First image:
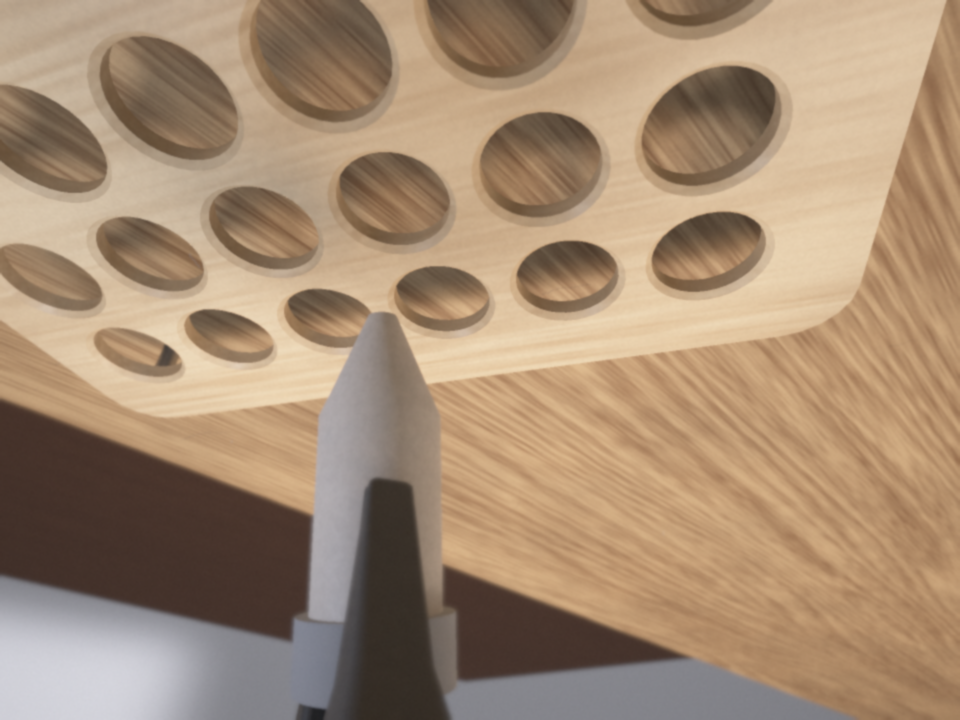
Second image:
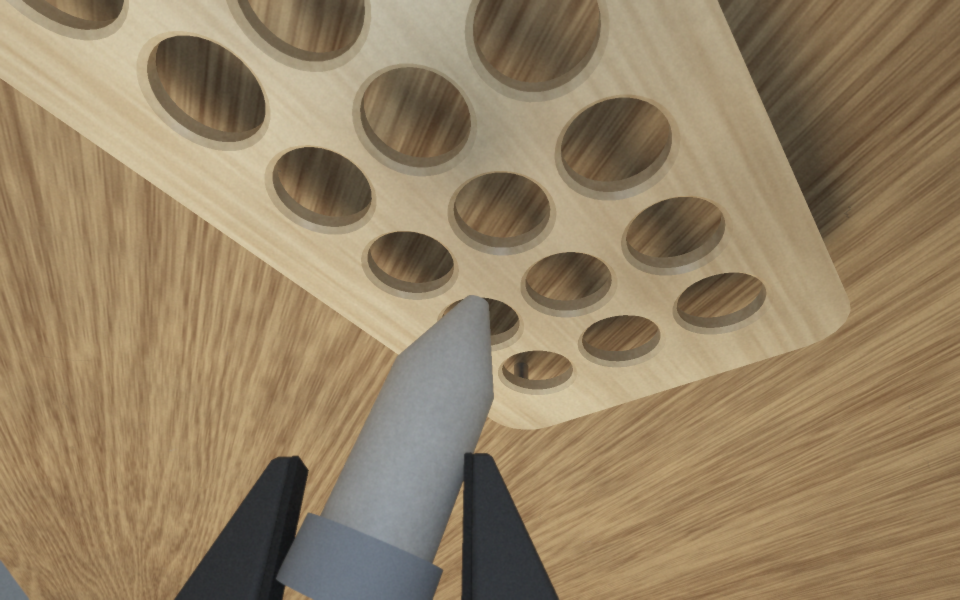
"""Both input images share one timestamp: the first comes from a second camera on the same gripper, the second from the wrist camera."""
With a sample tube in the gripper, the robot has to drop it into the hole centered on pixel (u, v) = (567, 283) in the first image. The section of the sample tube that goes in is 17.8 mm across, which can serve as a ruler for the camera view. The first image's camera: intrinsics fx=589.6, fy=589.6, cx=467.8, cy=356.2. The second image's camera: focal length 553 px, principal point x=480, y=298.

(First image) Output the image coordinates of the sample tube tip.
x=382, y=316
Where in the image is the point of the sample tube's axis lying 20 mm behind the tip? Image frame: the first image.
x=380, y=444
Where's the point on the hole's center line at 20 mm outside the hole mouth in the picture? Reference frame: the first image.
x=572, y=366
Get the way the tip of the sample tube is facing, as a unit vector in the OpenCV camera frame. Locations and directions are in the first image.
[-0.02, -0.96, 0.29]
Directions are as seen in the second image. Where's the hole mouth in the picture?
x=480, y=326
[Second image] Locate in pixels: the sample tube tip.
x=477, y=302
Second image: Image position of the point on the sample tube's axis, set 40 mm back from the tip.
x=383, y=522
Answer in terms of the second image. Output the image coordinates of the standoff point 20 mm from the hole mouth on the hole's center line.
x=475, y=394
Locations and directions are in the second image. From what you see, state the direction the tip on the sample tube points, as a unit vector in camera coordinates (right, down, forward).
[0.35, -0.82, 0.46]
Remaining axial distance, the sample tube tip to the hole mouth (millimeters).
21.4 mm
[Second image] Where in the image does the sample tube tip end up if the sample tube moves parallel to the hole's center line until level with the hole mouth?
x=483, y=224
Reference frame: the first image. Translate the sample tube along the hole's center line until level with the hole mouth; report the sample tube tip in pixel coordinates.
x=399, y=226
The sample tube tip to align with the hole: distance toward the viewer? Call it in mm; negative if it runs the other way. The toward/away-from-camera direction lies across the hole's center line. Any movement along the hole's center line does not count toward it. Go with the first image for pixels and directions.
-12.5
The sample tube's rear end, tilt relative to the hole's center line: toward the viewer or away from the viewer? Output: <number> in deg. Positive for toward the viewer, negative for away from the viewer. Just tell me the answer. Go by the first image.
-20.2
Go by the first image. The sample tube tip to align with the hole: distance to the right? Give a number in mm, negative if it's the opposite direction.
+31.6
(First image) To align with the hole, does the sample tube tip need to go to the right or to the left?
right
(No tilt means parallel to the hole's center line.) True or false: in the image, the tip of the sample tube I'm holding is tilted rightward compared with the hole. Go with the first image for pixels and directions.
False
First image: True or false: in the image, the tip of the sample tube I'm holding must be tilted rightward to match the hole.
True
